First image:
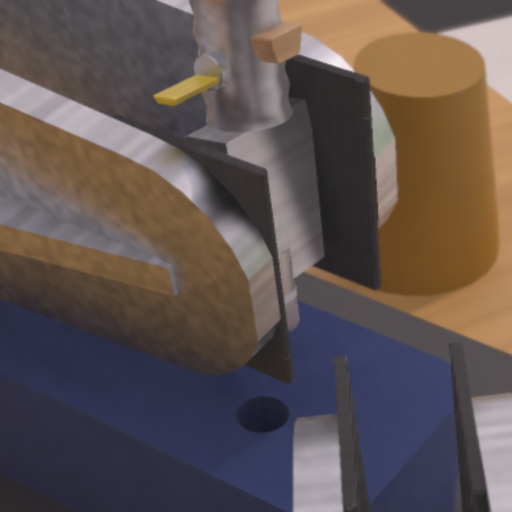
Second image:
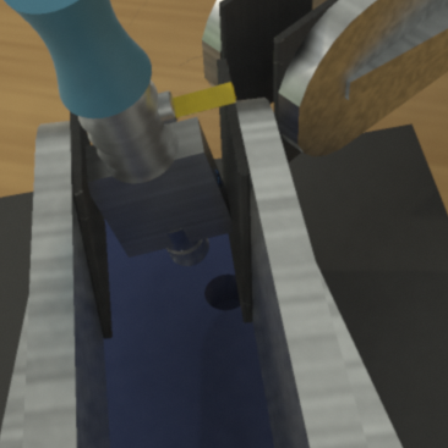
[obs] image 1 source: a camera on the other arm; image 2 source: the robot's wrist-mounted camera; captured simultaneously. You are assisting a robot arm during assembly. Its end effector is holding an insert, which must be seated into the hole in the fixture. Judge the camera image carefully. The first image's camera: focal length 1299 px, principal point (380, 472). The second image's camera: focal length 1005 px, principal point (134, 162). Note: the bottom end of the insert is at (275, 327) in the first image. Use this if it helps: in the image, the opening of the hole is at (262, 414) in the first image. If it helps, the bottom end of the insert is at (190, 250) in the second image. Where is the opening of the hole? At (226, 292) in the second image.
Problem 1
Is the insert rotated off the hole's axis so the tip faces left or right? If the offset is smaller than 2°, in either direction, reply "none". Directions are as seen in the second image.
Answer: Right
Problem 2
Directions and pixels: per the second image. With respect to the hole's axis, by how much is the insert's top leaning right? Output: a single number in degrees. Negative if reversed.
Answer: -7
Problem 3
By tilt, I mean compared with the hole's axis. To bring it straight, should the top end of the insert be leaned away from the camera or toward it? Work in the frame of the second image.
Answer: Lean it 9 degrees away from the camera.
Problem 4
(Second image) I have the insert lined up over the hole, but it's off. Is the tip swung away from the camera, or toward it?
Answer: Away from the camera.
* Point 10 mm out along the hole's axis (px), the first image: (256, 332)
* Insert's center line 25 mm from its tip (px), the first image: (241, 51)
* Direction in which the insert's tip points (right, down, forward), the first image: [0.06, 0.82, 0.57]
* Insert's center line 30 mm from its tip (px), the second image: (106, 82)
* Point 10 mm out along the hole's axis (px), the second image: (216, 236)
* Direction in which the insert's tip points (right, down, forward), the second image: [0.28, 0.54, 0.80]
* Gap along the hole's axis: 9 mm
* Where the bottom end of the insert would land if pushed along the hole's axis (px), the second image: (200, 296)
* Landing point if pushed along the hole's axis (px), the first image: (280, 396)
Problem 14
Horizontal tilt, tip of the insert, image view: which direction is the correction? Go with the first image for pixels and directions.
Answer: Left
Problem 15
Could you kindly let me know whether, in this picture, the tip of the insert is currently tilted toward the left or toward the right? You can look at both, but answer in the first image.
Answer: The tip is tilted toward the right.
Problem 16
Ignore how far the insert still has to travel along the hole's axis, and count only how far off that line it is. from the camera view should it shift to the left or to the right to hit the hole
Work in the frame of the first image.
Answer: to the left
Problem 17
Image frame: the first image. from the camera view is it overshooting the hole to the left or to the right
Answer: to the right
